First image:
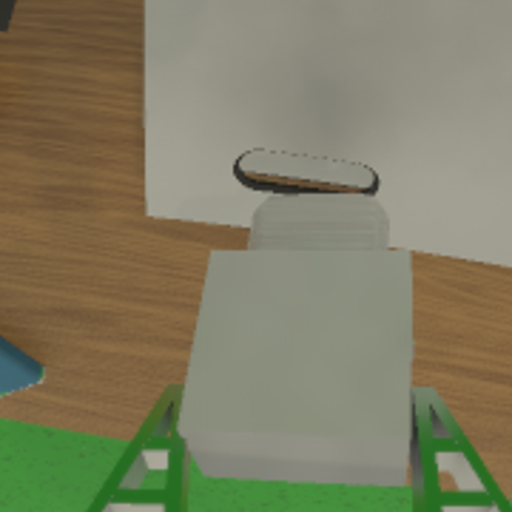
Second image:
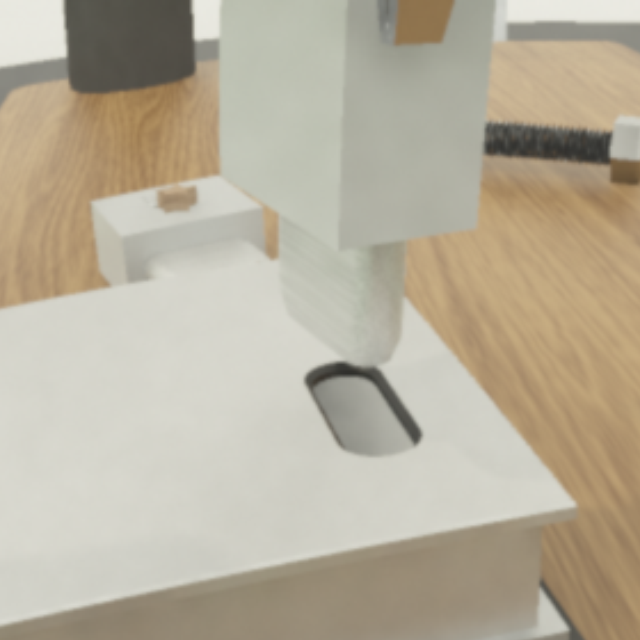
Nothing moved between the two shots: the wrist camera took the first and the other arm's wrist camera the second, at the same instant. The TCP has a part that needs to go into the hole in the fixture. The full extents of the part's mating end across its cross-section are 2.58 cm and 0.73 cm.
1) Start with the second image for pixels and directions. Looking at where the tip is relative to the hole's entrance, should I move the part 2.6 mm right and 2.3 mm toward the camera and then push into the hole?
No. Tilt the part's rear end 4 deg left, pivoting on its tip. Roll it 14 deg clockwise, as seen from its rear end. Then make that move, and slide it straight in.

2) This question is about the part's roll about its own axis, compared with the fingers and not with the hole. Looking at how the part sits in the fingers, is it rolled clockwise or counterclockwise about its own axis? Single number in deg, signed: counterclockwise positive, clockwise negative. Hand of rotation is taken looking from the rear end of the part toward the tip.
+8
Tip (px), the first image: (321, 205)
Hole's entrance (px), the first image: (306, 176)
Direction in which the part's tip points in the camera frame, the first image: [0.12, -0.87, 0.47]
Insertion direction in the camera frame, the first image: [0.08, -0.85, 0.52]
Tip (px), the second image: (337, 333)
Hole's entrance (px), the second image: (360, 405)
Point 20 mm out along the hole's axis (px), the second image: (353, 266)
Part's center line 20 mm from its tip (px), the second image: (340, 190)
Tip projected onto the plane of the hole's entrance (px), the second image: (340, 398)
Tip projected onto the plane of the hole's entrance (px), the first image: (322, 171)
